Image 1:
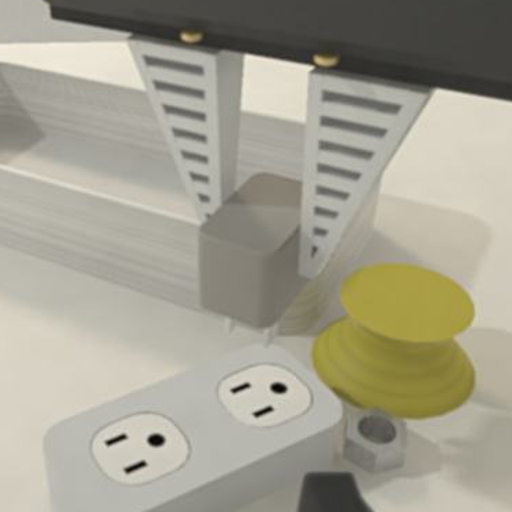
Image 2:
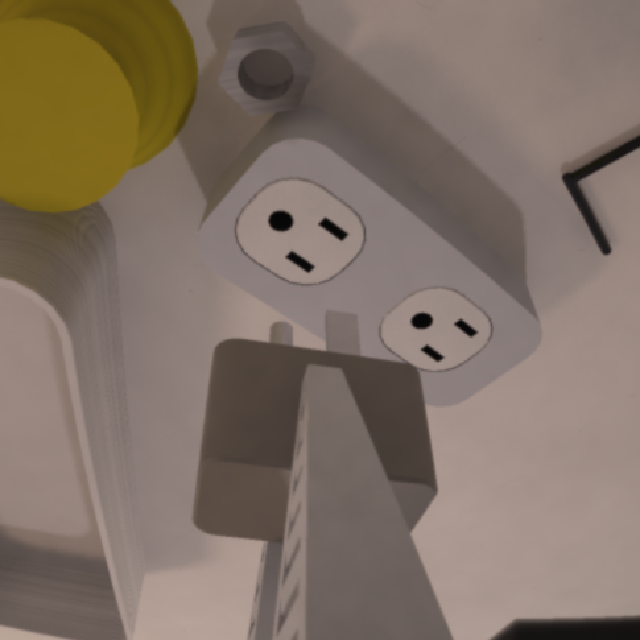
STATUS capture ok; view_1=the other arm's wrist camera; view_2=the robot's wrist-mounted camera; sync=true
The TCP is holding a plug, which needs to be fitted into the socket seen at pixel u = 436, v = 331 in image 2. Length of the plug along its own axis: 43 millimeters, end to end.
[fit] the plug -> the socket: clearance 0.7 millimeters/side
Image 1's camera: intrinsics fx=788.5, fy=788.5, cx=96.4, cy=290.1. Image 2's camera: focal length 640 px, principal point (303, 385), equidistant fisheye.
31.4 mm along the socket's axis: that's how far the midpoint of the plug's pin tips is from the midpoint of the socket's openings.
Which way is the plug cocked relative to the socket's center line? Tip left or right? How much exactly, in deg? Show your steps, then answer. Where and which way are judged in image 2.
Tip at (309, 332)
10 mm back along its center line: (309, 367)
If it were straight, that would be at (307, 366)
The difference has a component of 1.8 px right
At about 5.09 px/mm, that's 1.8 / 5.09 = 0.4 mm
Its back end leans asin(0.4 / 10) = 2° that way, so its tip points left
Answer: 2° left

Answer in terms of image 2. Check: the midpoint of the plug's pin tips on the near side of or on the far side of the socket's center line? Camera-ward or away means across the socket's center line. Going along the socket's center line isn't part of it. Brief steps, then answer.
Image 2: tip at (309, 332), socket at (436, 331)
Image 1: tip at (258, 325), socket at (140, 447)
Let g be the gap along the axis, d the offset away from image 2's camera, and s the offset to the right in image 2
s ≈ -29.8 mm
In image 2 it looks -4.2 mm out along the axis: 0.67 g + 0.73 d + 0.09 s = -4.2
In image 1 it looks 37.5 mm across the axis (right is positive): -0.97 d - 0.26 s = 37.5
Solving: g = 31.2 mm, d = -30.7 mm
Answer: near side

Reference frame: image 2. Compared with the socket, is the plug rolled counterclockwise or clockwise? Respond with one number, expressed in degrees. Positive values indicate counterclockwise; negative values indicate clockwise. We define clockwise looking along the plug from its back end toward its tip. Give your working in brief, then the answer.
Across its tip, its midline runs from (270, 326) to (348, 338)
Matched to the socket, that would run from (277, 313) to (339, 350)
So it's rolled about 27° counterclockwise
Answer: +27

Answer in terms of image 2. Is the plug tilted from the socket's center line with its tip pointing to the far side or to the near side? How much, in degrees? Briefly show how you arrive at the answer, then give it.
Tip at (309, 332)
10 mm back along its center line: (309, 367)
If it were straight, that would be at (307, 366)
The difference has a component of 1.0 px to the far side
At about 3.69 px/mm, that's 1.0 / 3.69 = 0.3 mm
Its back end leans asin(0.3 / 10) = 2° that way, so its tip points to the near side
Answer: 2° to the near side
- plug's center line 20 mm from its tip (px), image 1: (261, 274)
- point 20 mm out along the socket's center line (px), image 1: (138, 401)
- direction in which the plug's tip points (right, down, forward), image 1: [0.09, 0.78, 0.62]
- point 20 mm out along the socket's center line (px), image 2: (445, 385)
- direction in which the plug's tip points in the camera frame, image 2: [0.00, -0.74, 0.67]
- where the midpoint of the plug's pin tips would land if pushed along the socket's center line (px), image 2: (313, 247)
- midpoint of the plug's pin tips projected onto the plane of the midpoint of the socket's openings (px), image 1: (251, 398)

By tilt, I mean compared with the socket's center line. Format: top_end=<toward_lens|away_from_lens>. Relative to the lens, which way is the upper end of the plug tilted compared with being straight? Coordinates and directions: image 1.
top_end=toward_lens

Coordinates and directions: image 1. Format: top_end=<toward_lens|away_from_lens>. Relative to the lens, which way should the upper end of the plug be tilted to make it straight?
top_end=away_from_lens
